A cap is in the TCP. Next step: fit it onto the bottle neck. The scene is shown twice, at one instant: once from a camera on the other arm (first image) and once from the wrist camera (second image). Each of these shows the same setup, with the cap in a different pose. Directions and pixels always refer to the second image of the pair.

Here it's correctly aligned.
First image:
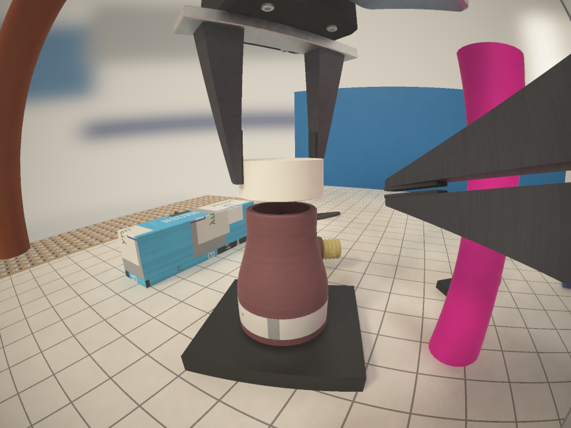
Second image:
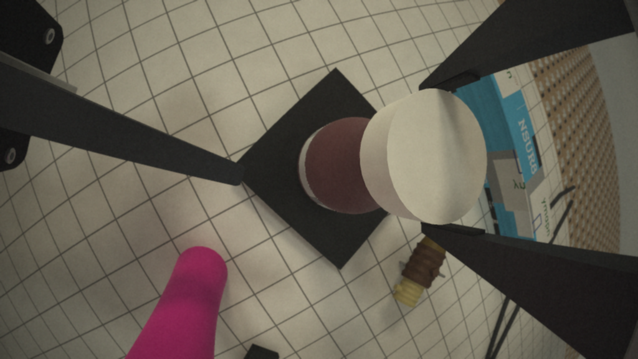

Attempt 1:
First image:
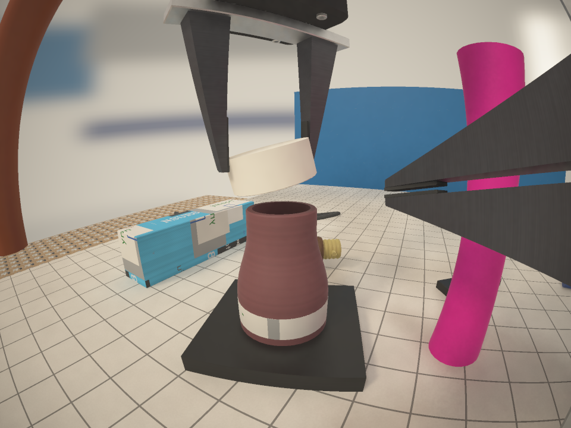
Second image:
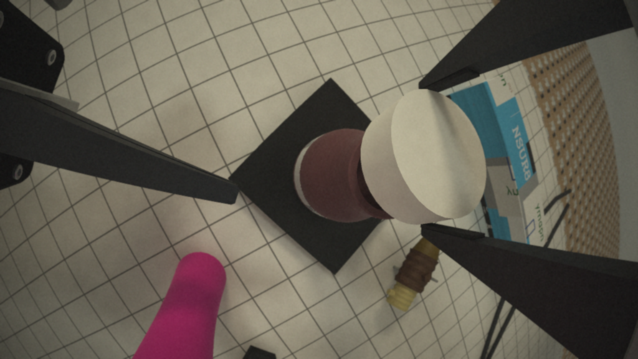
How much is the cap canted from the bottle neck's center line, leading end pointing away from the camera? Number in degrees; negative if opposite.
-5
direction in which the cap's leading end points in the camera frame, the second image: [-0.35, 0.23, 0.91]
